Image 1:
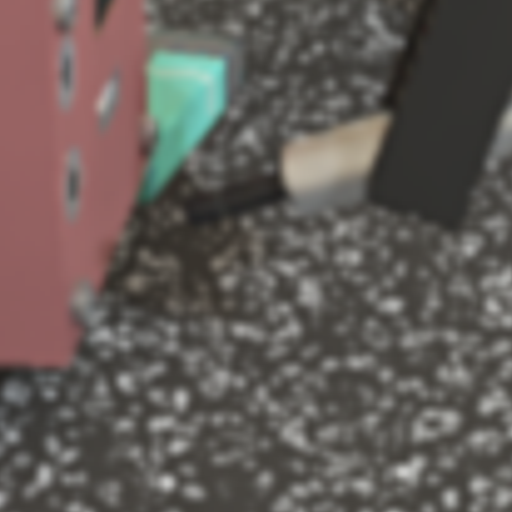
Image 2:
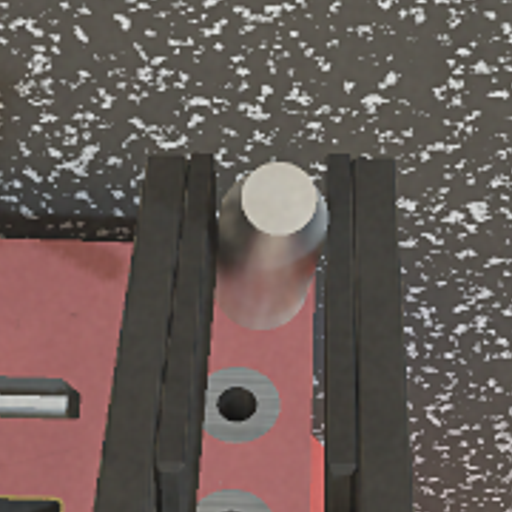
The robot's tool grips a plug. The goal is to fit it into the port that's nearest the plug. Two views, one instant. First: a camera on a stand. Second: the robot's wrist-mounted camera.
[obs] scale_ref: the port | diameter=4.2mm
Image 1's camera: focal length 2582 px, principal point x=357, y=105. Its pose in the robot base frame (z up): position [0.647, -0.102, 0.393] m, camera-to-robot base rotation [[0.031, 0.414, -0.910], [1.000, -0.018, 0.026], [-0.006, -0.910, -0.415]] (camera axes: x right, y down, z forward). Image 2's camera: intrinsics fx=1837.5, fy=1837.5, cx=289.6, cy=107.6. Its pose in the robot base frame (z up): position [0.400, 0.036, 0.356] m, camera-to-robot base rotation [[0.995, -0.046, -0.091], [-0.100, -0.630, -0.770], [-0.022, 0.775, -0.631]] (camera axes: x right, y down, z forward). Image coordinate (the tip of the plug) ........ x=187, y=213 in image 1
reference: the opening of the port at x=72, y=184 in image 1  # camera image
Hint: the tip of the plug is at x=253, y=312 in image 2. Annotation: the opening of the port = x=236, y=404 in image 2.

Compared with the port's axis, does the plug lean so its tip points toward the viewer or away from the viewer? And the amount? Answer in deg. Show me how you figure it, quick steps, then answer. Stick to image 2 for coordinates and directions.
If it were straight, the plug would be seen about 33° from end-on
It's seen about 11° from end-on
Its tail end leans 33 - 11 = 22° toward the viewer, so its tip points away from the viewer
=> 22 degrees away
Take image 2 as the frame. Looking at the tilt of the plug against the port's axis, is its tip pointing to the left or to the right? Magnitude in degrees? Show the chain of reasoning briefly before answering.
Tip at x=253, y=312
30 mm back along its center line: x=269, y=242
If it were straight, that would be at x=258, y=120
The difference has a component of 12.4 px to the right
At about 11.95 px/mm, that's 12.4 / 11.95 = 1.0 mm
Its tail end leans asin(1.0 / 30) = 2° that way, so its tip points to the left
=> 2 degrees left
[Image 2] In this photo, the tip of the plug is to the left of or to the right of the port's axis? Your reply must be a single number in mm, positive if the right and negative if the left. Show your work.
Tip at x=253, y=312, port at x=236, y=404
Gap along the axis ≈ 13.7 mm
Pushed straight in, it lands at x=251, y=384
Its miss has a component of 14.7 px to the right
Scale that way ≈ 9.7 px/mm
Offset = 14.7 / 9.7 = 1.5 mm
=> 1.5
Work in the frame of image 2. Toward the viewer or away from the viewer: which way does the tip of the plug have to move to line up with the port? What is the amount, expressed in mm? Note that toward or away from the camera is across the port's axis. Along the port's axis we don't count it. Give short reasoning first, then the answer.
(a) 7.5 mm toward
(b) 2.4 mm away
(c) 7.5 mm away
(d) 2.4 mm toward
Image 2: tip at x=253, y=312, port at x=236, y=404
Image 1: tip at x=187, y=213, port at x=72, y=184
Let g be the gap along the axis, d the offset away from image 2's camera, and s the offset to the right in image 2
s ≈ 1.5 mm
In image 2 it looks 8.9 mm out along the axis: 0.5 g + 0.87 d - 0.01 s = 8.9
In image 1 it looks 13.4 mm out along the axis: 0.98 g + 0.09 d - 0.18 s = 13.4
Solving: g = 13.7 mm, d = 2.4 mm
=> d
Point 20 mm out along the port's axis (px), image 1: x=243, y=191
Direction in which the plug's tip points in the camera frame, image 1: [-0.92, 0.29, 0.28]
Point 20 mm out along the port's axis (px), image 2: x=238, y=297
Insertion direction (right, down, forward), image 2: [-0.03, 0.63, 0.78]
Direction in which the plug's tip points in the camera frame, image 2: [-0.06, 0.30, 0.95]
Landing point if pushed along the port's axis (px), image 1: x=71, y=209
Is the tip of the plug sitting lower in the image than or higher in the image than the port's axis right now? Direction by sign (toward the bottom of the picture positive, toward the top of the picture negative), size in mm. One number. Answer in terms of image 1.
2.8
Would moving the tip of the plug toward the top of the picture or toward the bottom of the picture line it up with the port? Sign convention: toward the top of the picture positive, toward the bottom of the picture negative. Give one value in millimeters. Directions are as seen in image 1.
2.8
